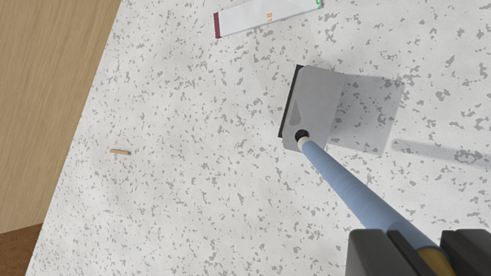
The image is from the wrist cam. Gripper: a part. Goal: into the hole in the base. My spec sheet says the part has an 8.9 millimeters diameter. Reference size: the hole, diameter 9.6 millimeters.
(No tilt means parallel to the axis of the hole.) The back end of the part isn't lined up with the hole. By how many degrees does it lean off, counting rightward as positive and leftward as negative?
+6°
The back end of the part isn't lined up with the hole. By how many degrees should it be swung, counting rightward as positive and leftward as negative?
-6°
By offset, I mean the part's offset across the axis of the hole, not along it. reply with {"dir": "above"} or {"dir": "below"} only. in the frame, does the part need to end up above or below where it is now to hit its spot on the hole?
{"dir": "above"}
